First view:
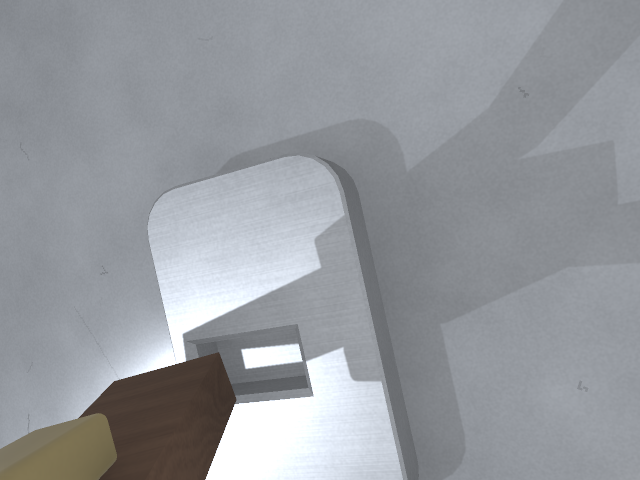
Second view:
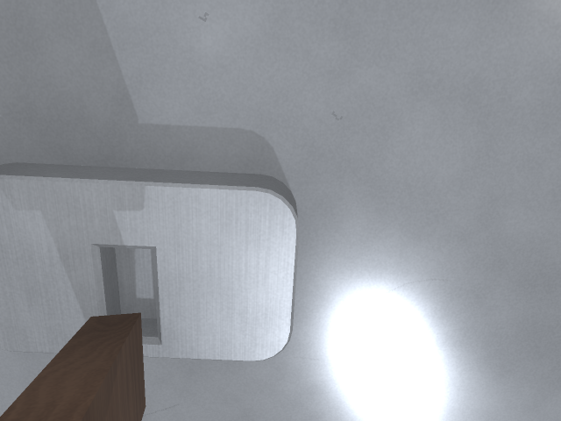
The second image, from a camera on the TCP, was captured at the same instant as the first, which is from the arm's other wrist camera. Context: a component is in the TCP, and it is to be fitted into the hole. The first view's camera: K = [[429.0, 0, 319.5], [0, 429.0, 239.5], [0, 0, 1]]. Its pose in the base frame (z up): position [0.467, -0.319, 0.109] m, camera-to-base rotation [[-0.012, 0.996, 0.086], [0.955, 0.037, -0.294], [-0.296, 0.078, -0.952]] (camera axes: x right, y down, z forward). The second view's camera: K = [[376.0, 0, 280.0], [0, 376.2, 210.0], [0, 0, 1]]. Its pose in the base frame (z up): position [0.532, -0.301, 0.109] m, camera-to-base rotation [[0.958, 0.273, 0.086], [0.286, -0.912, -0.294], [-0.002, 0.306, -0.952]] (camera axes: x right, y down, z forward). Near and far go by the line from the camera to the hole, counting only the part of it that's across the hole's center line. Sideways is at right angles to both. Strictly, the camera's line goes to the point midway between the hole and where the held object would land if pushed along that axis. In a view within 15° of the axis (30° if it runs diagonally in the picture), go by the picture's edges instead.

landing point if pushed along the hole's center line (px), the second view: (132,340)
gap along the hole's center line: 8.7 mm
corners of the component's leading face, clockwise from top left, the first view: (120,381), (217,354), (232,395), (137,420)
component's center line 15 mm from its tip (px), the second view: (103,391)
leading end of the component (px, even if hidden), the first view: (176,388)
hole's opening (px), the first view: (247,367)

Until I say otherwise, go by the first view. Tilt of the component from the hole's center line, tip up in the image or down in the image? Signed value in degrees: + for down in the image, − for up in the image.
-14
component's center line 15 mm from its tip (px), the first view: (150,427)
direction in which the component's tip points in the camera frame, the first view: [0.03, -0.19, 0.98]

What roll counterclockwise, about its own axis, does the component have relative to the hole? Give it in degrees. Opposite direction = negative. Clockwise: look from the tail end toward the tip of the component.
3
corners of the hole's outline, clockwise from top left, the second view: (96,249), (150,251), (156,340), (106,338)
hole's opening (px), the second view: (127,296)
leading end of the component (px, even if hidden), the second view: (119,360)
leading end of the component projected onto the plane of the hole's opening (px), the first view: (197,374)

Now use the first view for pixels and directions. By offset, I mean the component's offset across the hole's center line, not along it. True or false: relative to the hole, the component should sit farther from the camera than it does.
False

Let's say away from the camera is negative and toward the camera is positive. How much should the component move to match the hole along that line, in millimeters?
+13.2 mm
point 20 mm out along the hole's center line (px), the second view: (93,342)

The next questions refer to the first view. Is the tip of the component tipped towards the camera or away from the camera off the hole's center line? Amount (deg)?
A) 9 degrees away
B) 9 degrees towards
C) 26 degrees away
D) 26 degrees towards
A

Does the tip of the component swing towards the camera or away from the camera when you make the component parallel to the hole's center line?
towards

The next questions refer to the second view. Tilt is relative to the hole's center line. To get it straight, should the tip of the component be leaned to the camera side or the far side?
Lean it 17° to the camera side.
